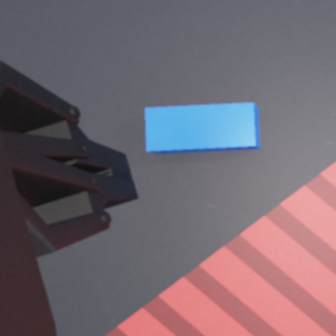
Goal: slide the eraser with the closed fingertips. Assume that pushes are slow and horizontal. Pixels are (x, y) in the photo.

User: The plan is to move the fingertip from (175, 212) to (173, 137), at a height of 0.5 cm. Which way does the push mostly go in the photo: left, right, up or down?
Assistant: up

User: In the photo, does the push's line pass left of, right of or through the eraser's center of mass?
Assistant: Left of it

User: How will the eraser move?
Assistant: It slides, and turns clockwise by about 35° (seen from above).
